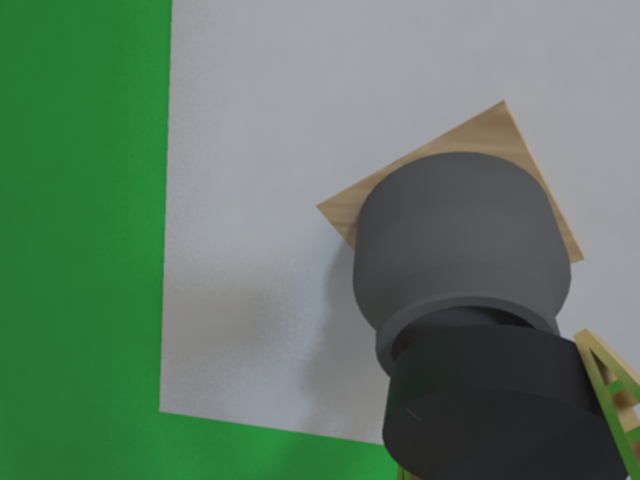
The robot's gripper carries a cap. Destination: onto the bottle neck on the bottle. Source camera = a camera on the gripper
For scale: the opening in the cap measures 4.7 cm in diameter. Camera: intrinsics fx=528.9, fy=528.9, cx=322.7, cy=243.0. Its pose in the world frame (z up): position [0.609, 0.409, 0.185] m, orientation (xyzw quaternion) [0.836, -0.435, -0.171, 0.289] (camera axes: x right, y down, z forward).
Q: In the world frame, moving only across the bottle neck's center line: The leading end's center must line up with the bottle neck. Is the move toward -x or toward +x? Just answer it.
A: -x
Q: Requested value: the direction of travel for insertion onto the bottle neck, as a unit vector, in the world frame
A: [0.08, -0.03, -1.00]
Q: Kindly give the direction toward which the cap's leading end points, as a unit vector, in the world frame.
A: [0.17, -0.11, -0.98]
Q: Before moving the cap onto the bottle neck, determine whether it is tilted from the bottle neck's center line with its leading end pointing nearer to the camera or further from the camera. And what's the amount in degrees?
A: 0°
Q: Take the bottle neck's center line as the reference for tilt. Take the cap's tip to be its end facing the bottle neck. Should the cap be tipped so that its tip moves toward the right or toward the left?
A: Its tip should move toward the left.
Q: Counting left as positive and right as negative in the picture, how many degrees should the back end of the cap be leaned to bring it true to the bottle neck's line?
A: -7°
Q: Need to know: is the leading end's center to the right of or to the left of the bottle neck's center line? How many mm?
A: 7 mm right
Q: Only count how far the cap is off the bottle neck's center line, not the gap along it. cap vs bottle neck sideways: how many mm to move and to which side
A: 7 mm, left
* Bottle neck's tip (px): (465, 355)
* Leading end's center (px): (498, 392)
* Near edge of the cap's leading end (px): (490, 323)
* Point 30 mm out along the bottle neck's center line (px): (479, 469)
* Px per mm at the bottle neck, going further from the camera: 2.4
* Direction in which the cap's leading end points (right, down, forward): [0.22, -0.68, 0.70]
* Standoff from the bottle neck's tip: 11 mm
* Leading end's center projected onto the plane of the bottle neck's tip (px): (492, 353)
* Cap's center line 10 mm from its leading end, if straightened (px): (504, 430)
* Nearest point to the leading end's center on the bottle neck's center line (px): (470, 393)
